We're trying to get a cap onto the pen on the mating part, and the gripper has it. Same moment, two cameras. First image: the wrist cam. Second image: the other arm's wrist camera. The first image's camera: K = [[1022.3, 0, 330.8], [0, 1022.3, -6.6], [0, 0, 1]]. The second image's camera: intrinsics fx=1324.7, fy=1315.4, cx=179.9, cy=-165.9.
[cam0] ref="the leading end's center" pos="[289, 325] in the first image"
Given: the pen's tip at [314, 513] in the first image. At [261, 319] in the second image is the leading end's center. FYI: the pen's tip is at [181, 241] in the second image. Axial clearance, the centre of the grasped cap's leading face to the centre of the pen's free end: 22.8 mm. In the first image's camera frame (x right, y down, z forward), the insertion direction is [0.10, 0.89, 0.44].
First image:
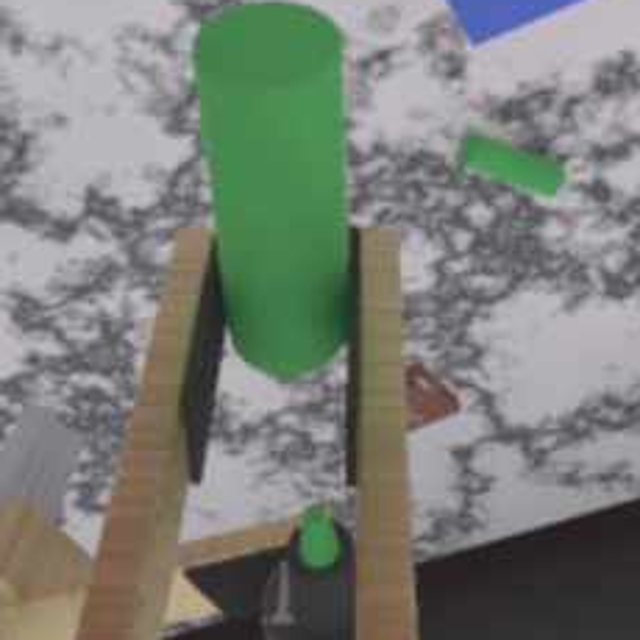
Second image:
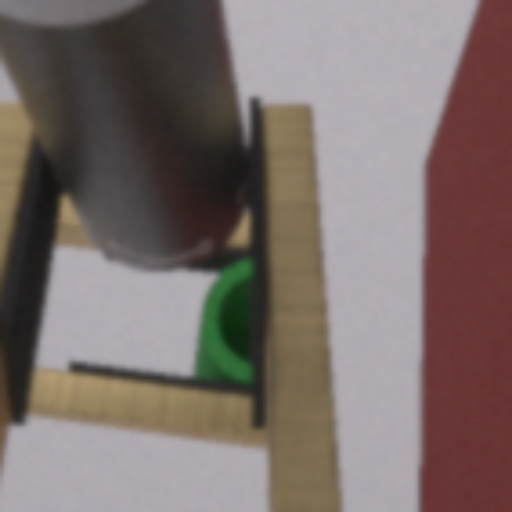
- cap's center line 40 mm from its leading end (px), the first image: [266, 46]
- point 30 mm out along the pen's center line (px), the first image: [284, 322]
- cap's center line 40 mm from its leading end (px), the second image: [242, 374]
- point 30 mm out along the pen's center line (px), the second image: [207, 323]
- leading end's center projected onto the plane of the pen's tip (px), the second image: [248, 255]
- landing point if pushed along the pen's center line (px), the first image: [310, 463]

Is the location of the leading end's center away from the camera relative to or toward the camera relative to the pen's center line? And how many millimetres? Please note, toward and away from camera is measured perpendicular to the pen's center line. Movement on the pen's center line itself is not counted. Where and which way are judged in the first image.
away, 7.0 mm

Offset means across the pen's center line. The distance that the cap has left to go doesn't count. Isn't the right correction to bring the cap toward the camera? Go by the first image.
Yes

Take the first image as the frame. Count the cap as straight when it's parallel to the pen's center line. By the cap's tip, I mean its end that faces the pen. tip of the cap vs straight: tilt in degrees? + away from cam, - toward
+8°

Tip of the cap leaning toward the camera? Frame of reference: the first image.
No

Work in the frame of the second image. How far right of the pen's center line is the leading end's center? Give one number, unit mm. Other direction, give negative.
+6.2

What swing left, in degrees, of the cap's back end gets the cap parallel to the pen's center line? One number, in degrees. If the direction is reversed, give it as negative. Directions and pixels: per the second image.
-6
